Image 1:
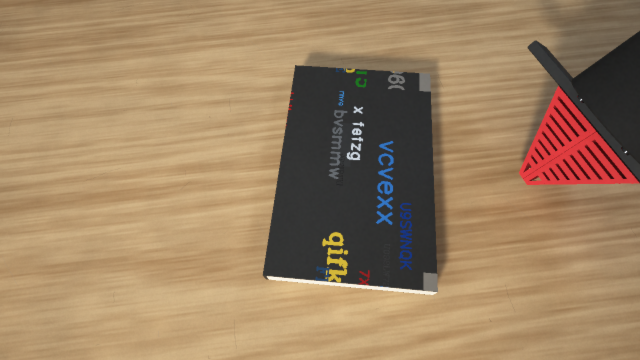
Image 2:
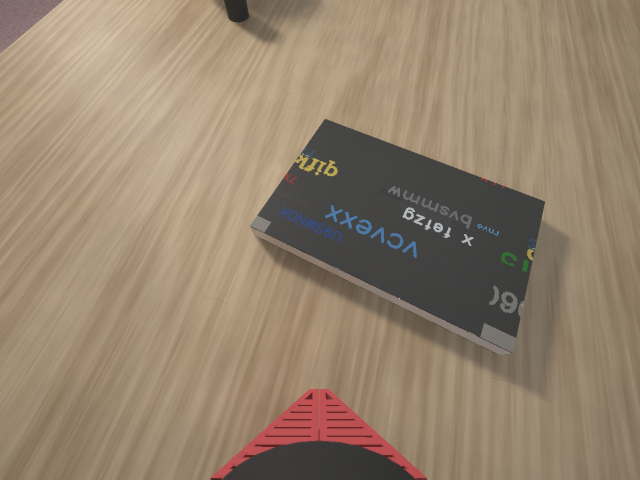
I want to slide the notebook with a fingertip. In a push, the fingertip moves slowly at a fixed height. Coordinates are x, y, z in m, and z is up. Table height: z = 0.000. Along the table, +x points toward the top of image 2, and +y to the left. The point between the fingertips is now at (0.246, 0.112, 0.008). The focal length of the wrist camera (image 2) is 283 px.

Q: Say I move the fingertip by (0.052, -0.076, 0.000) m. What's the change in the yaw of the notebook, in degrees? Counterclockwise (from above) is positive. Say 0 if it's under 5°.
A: 15

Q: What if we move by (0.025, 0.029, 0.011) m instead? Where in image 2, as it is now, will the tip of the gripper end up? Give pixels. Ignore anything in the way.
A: (259, 336)

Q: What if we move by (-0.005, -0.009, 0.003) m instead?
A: (339, 405)

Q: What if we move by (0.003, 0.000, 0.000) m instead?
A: (319, 386)
